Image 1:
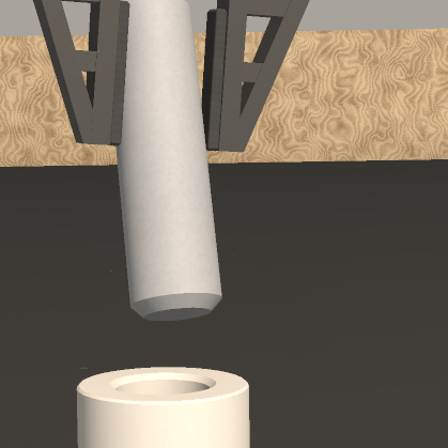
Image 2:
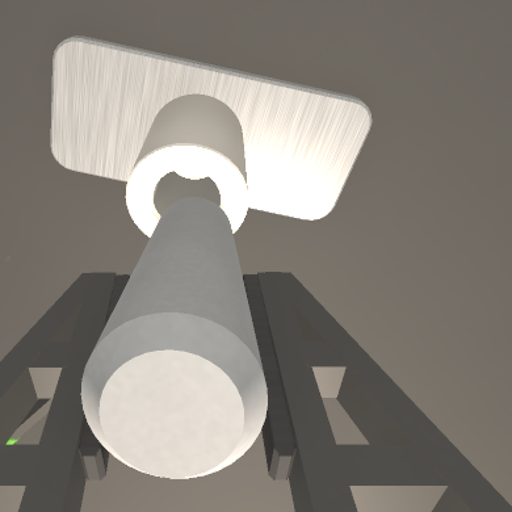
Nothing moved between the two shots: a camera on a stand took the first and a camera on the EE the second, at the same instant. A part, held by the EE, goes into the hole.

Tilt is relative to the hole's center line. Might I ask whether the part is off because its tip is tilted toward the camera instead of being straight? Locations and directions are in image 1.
Yes

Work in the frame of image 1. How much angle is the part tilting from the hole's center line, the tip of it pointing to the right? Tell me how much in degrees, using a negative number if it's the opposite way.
5
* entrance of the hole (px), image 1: (162, 383)
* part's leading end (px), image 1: (177, 314)
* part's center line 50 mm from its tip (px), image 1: (149, 27)
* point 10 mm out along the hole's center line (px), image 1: (161, 322)
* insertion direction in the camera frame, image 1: [0.02, 1.00, 0.05]
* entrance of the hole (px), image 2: (186, 201)
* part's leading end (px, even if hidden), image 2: (194, 231)
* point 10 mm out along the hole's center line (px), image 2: (182, 225)
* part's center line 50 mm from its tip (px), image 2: (176, 377)
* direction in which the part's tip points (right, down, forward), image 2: [0.06, -0.20, 0.98]
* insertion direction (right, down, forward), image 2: [0.09, -0.52, 0.85]
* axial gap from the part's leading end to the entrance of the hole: 11 mm
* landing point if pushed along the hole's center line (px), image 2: (197, 203)
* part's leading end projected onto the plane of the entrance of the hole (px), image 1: (178, 382)

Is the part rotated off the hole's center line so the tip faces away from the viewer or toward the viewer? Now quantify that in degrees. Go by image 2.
away, 20 degrees

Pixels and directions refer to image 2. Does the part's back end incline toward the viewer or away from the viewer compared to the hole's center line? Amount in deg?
toward, 20 degrees
